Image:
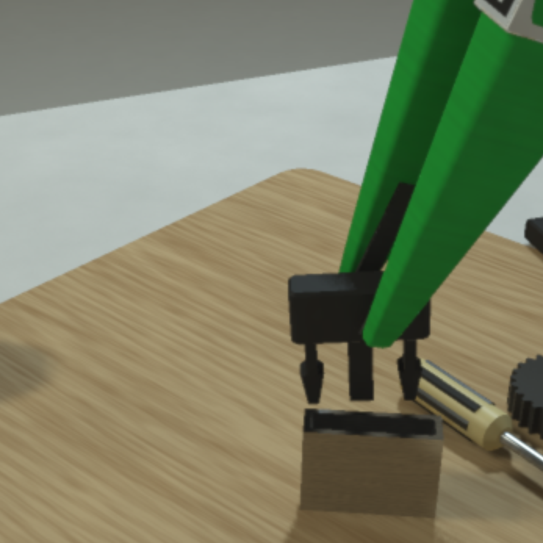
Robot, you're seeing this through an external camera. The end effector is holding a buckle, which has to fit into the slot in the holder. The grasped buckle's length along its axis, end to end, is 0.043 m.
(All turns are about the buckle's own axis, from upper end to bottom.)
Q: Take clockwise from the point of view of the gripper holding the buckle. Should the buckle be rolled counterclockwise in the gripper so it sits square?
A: yes

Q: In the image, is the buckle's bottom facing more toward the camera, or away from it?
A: away
